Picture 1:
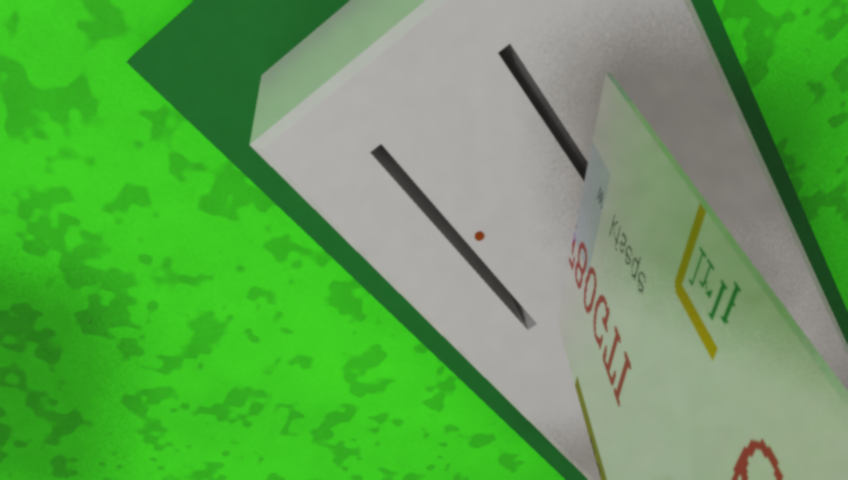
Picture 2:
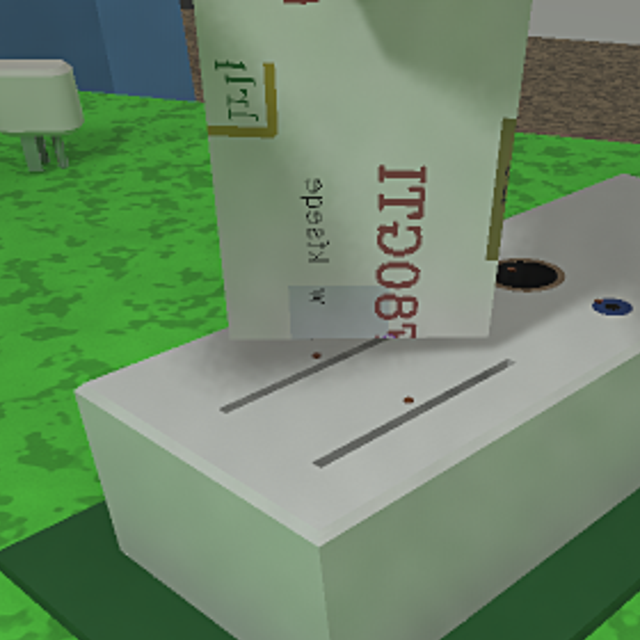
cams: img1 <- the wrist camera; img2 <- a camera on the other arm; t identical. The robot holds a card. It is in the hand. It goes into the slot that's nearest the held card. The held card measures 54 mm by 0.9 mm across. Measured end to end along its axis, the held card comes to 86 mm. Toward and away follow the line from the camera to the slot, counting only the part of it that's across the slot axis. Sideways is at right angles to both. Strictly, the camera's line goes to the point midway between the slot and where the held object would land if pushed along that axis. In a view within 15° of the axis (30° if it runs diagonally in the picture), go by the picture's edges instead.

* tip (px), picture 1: (580, 212)
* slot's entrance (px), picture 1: (580, 163)
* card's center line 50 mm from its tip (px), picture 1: (667, 424)
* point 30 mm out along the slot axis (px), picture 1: (654, 243)
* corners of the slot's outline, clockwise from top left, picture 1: (497, 52), (510, 43), (645, 251), (635, 258)
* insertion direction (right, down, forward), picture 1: [-0.17, -0.51, 0.85]
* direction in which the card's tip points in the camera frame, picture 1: [-0.01, -0.56, 0.83]
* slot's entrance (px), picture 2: (329, 362)
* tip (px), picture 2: (362, 337)
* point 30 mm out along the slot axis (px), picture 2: (316, 223)
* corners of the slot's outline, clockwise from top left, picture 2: (217, 409), (416, 319), (424, 323), (225, 413)
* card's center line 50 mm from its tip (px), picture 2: (366, 93)
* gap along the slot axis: 0.0058 m
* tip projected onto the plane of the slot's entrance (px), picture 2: (364, 362)
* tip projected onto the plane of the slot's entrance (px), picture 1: (569, 198)
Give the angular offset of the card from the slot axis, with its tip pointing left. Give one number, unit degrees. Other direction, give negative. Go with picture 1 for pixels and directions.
-9
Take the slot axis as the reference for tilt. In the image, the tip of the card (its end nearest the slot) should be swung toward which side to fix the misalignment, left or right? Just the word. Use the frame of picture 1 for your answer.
left
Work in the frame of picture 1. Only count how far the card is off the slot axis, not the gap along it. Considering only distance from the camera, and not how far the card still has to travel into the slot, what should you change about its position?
Move it closer to the camera
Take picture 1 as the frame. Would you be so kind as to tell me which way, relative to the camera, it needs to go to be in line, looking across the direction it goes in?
Toward the camera
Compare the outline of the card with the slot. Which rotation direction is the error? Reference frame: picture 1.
Clockwise
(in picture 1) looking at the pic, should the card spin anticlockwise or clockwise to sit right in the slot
anticlockwise
